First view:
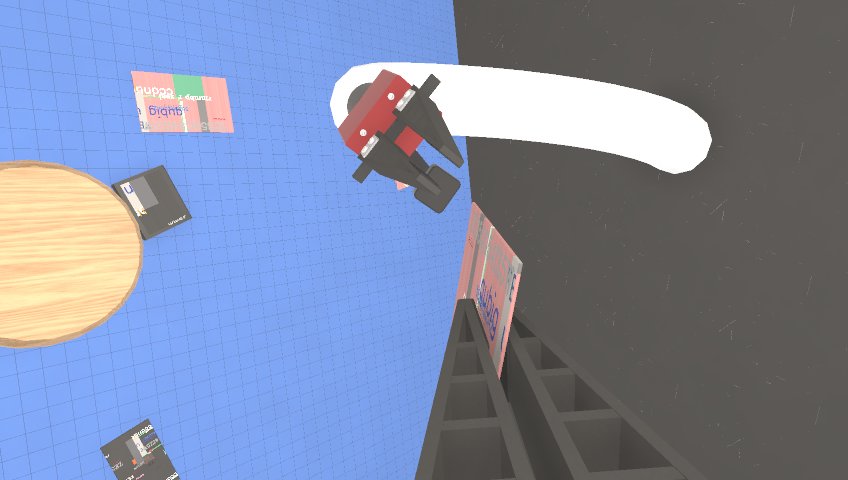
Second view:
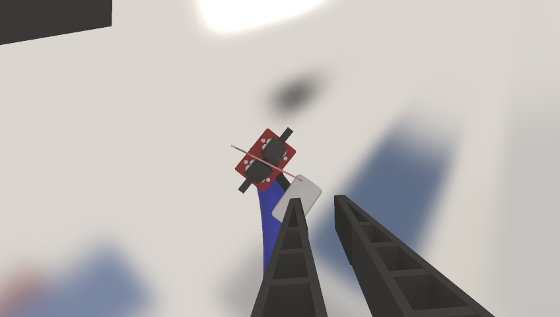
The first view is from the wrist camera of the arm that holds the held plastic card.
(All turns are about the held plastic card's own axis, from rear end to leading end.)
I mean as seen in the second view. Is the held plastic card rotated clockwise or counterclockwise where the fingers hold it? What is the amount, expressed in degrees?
Counterclockwise, 12°
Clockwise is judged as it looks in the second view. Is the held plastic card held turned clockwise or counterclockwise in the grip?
Counterclockwise
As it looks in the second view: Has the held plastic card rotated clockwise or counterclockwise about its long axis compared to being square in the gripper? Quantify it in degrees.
Counterclockwise, 12°
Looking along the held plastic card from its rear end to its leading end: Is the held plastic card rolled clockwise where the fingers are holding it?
Yes
